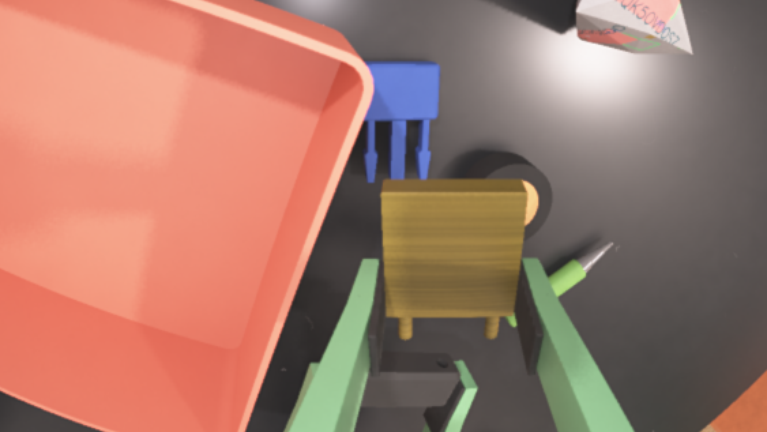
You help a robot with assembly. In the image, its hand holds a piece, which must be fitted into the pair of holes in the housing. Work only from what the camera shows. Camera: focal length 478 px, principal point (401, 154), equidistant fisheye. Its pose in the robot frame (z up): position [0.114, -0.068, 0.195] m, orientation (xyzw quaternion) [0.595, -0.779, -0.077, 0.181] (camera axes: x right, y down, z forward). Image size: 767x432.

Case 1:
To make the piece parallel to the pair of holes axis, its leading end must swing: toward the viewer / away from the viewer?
Toward
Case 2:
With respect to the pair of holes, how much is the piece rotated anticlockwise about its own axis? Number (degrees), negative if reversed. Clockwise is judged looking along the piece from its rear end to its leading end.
-19
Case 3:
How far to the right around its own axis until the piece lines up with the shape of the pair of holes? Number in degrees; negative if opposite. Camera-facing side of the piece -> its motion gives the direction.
19
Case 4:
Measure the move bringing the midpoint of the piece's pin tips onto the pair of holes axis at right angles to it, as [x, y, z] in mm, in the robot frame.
[3.3, 5.0, -7.2]
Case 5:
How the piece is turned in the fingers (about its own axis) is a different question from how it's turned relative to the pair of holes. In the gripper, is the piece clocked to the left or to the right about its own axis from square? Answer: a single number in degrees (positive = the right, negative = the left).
0
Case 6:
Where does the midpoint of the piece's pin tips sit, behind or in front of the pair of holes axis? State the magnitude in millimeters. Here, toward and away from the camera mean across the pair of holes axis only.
3.2 mm in front
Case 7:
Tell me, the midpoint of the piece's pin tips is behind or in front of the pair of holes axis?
In front
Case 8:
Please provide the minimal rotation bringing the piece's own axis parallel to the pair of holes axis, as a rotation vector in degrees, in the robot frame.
[1, 0, -20]
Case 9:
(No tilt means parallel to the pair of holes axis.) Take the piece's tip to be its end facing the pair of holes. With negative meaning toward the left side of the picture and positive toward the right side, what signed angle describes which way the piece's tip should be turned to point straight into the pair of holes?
-17°
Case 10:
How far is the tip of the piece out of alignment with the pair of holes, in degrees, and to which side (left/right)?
17 degrees, right
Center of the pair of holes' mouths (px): (408, 362)
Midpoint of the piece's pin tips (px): (448, 336)
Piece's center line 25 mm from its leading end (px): (450, 280)
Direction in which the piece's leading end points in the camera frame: [0.02, 0.93, 0.37]
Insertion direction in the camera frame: [-0.32, 0.91, 0.28]
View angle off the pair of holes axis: 51°
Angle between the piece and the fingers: 90°
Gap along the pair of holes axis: 21.1 mm
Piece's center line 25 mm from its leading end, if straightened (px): (475, 279)
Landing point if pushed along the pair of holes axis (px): (427, 377)
